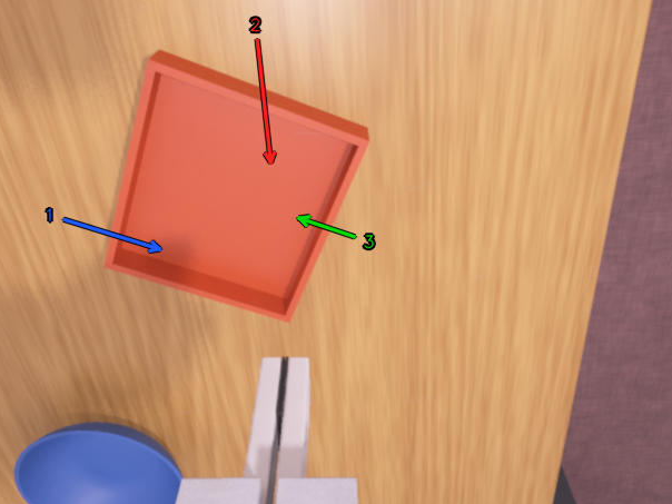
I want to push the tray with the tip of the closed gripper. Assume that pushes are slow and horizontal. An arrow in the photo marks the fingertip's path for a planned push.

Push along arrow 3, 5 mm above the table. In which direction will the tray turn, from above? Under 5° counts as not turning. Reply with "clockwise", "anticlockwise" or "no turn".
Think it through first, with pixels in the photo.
The push goes from [354, 236] to [299, 218].
In the photo, it goes mostly left.
The center of mass is at [232, 196].
The push's line passes through the center of mass.
Pushing left, through the center of mass, slides it with almost no turn.
Answer: no turn
